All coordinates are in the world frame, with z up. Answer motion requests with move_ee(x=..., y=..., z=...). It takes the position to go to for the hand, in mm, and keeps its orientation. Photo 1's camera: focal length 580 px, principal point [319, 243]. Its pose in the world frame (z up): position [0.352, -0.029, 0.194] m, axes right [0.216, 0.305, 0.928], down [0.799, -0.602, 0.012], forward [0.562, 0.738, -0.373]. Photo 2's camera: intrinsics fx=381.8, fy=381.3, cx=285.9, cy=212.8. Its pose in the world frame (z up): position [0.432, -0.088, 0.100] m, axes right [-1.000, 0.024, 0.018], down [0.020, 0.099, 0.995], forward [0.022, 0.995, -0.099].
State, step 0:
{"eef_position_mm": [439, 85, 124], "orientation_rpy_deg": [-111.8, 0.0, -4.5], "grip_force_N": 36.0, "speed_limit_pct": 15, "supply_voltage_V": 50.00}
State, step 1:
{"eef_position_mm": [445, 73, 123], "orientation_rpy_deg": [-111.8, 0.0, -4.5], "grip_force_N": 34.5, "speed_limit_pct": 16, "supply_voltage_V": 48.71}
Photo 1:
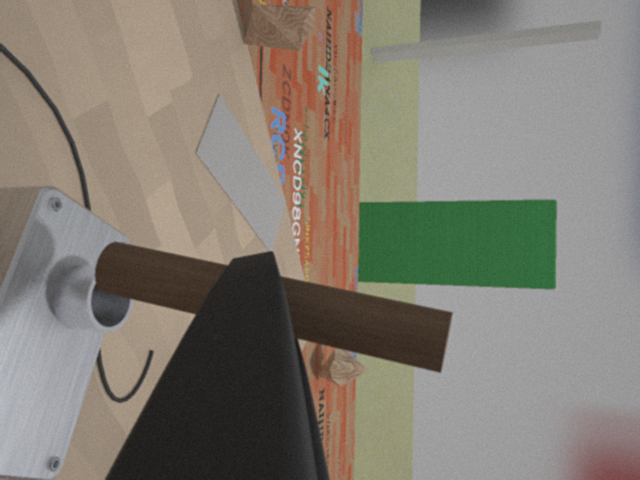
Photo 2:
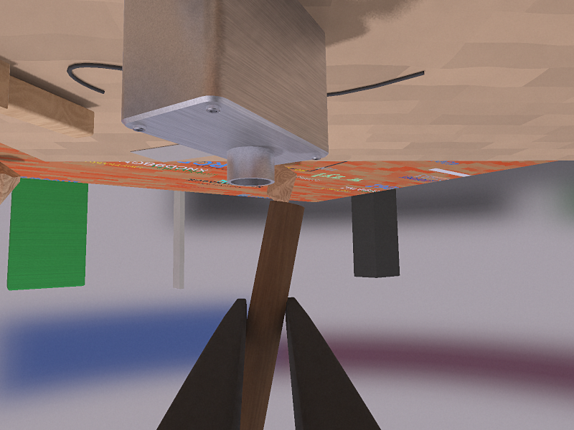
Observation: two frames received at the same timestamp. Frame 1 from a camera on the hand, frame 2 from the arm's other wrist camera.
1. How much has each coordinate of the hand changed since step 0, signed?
[6, -12, -1]
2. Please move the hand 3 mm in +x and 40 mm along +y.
move_ee(x=448, y=113, z=123)
